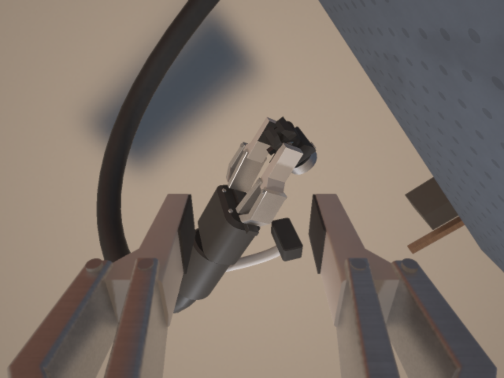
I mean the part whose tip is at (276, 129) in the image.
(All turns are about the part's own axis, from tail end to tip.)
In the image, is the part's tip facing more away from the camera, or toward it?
toward
